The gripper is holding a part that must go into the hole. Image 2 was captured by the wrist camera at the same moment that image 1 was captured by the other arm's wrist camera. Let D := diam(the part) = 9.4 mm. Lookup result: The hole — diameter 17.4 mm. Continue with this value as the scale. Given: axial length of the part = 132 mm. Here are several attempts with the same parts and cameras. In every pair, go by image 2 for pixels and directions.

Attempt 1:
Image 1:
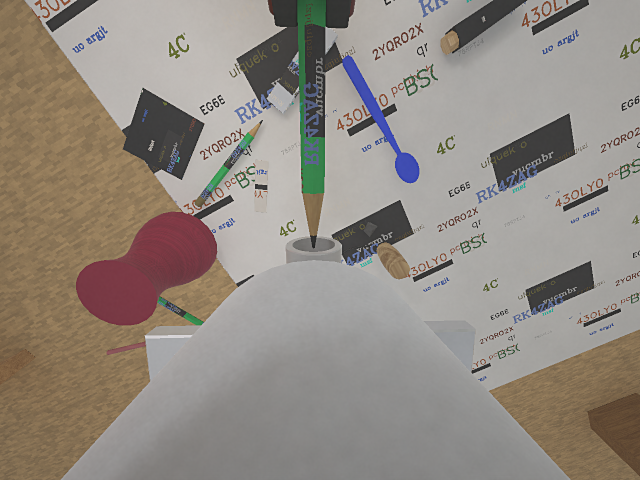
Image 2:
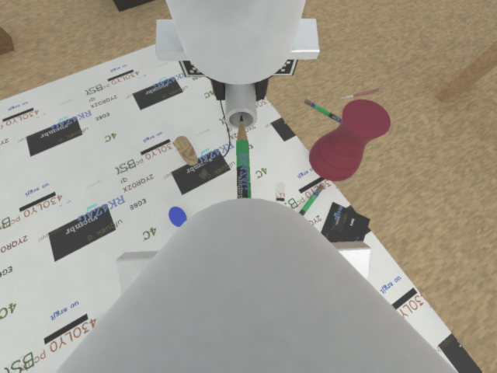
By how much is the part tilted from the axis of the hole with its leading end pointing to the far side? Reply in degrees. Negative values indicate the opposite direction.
0
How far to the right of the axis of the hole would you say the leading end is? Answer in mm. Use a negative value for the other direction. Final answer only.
0
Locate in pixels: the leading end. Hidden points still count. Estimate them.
(241, 115)
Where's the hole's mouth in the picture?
(241, 120)
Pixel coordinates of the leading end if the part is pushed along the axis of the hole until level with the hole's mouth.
(241, 115)
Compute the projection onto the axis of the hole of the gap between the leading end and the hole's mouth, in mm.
0 mm

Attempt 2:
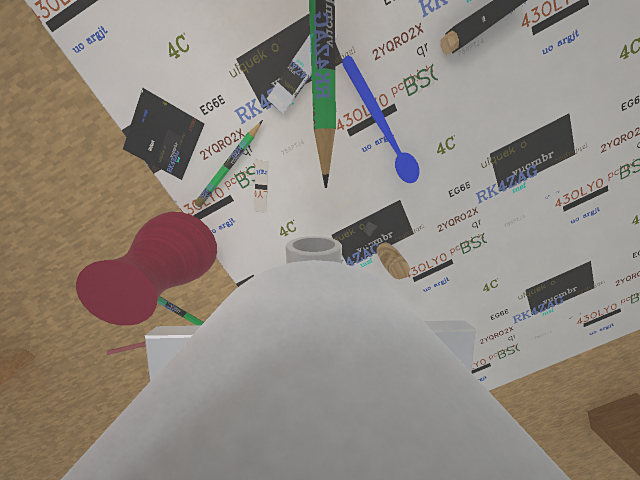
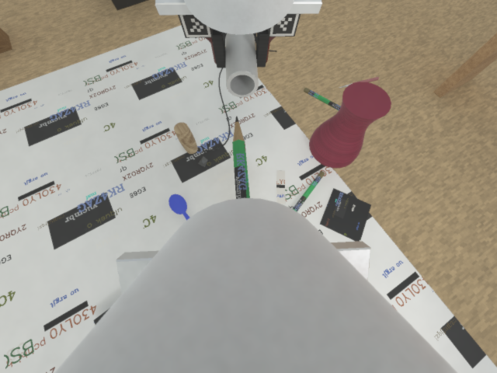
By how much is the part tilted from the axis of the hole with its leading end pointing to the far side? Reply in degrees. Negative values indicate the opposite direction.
0
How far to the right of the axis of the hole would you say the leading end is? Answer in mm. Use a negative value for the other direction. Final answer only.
-5
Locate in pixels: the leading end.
(236, 116)
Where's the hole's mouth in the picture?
(242, 85)
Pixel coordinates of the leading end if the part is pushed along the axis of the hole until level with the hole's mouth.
(235, 91)
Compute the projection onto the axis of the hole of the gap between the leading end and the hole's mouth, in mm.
22 mm

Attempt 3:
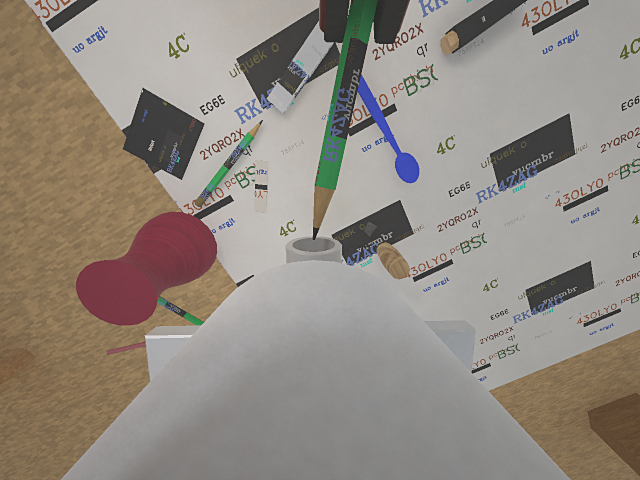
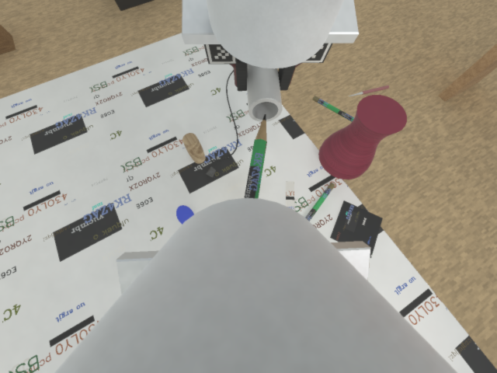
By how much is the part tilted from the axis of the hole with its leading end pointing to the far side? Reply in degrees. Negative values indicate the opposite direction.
-1
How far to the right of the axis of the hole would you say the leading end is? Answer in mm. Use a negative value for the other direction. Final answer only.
0
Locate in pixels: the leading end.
(265, 114)
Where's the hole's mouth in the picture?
(265, 111)
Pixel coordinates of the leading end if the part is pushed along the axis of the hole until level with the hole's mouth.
(265, 112)
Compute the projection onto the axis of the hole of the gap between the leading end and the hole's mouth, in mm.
2 mm

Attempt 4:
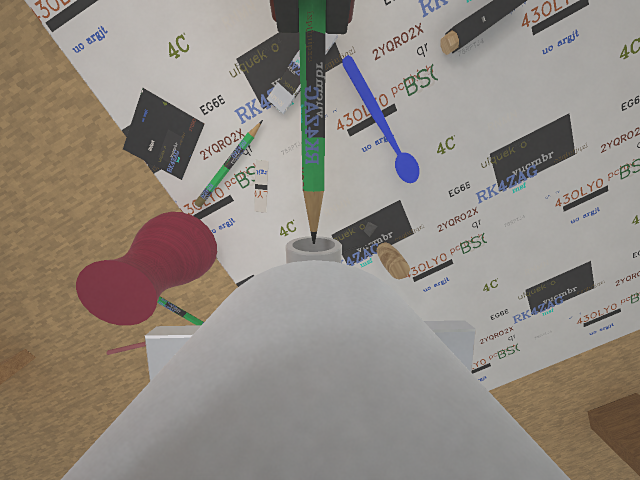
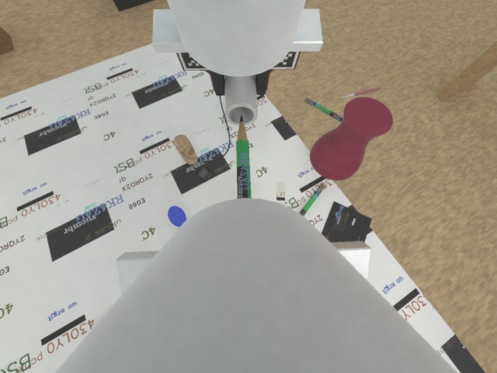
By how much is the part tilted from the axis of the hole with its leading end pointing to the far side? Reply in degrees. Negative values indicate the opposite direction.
0
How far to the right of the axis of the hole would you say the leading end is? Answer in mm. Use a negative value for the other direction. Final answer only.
0
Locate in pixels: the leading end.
(241, 116)
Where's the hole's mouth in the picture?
(241, 115)
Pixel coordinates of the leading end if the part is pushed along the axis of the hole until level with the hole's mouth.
(241, 115)
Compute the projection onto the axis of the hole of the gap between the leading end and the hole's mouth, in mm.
0 mm
